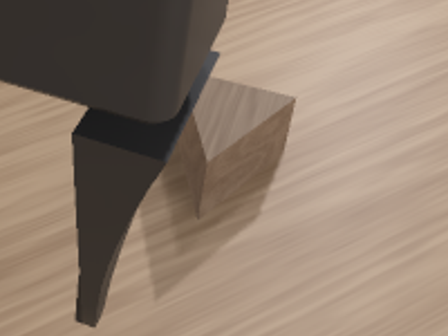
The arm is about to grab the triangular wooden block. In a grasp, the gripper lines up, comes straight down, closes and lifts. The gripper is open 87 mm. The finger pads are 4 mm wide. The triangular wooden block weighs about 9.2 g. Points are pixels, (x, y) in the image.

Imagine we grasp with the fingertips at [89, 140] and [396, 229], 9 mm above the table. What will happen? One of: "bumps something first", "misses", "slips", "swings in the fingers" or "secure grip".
secure grip
